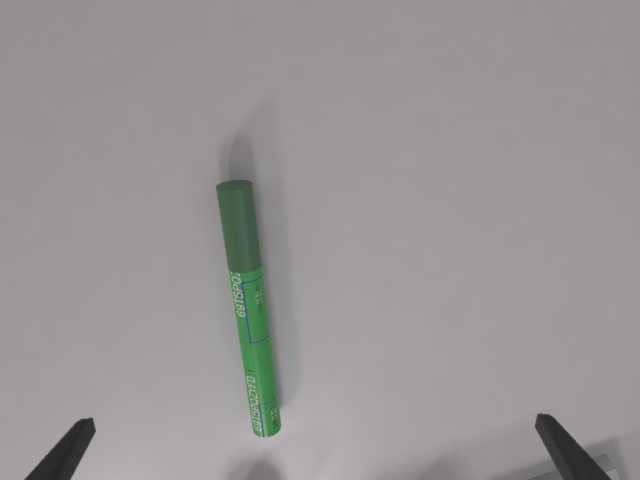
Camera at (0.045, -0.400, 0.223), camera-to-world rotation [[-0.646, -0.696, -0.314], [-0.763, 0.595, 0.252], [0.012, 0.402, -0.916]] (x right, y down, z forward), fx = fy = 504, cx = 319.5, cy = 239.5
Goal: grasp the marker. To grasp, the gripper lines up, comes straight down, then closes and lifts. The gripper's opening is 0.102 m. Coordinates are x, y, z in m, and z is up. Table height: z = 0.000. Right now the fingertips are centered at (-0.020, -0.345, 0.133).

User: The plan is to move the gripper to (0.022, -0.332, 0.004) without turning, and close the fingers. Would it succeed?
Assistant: No
